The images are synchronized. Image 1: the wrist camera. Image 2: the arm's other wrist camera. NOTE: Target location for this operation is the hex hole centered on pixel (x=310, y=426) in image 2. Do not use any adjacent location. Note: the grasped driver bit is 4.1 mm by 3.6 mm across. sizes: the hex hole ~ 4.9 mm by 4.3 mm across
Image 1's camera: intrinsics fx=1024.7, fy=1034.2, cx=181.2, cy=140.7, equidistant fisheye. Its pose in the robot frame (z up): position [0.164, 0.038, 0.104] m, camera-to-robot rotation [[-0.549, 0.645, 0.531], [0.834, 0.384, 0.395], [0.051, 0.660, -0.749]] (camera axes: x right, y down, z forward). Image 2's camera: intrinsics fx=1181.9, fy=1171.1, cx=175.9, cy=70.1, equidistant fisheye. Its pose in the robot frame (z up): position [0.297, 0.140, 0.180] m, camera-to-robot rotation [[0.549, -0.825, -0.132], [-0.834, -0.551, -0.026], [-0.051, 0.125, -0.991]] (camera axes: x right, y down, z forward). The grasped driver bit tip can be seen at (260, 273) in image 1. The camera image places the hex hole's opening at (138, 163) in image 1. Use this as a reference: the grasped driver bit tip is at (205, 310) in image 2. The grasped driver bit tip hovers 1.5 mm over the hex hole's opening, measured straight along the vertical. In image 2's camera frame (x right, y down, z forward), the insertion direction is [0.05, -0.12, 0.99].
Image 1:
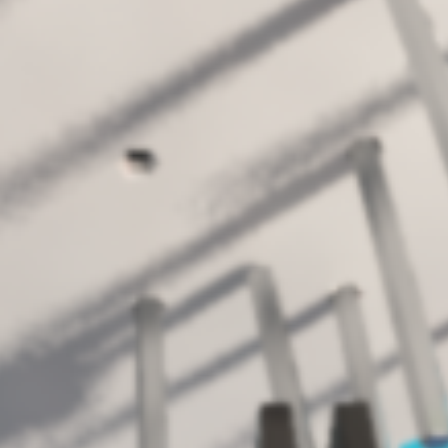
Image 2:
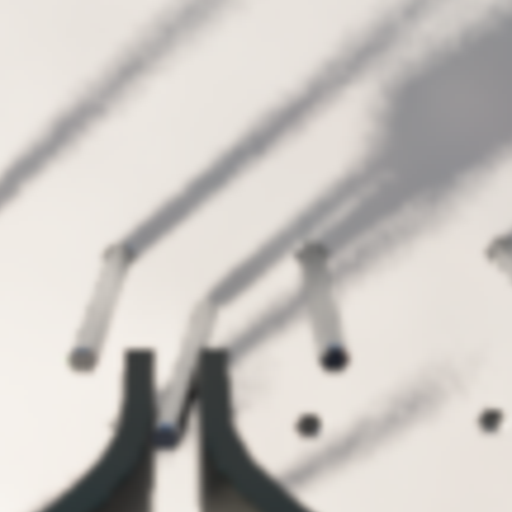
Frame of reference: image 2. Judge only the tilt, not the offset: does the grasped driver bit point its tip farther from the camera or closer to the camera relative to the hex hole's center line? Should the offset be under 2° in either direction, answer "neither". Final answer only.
neither
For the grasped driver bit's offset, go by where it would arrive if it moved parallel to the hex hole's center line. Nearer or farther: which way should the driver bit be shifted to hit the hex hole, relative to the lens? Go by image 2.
Farther
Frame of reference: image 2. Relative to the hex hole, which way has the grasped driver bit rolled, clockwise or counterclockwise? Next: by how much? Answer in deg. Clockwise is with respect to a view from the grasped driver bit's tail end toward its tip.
Can't tell exactly from this view: somewhere between 33° clockwise and 7° counterclockwise. I'd look again from closer, or from another side.
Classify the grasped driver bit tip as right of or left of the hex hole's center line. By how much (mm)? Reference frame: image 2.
Left, 15.5 mm
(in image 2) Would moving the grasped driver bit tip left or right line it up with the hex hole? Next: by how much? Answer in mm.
Right, 15.5 mm
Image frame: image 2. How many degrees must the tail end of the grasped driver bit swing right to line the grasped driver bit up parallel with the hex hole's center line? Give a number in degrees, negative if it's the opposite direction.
4
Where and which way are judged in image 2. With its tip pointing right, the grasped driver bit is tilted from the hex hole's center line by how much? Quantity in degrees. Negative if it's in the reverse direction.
4
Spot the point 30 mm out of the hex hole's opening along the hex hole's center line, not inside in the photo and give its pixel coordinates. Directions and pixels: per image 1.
(144, 353)
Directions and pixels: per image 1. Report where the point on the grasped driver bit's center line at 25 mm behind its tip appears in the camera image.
(293, 423)
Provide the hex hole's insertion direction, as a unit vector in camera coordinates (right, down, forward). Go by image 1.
[-0.05, -0.66, 0.75]
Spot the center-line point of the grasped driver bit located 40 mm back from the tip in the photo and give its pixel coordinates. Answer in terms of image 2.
(175, 409)
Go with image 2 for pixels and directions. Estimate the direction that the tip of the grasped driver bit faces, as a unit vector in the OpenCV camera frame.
[0.11, -0.11, 0.99]
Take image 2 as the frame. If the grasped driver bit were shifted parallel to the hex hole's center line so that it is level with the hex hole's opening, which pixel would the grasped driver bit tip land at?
(205, 307)
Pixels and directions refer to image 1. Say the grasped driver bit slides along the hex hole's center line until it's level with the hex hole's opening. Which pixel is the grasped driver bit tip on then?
(259, 264)
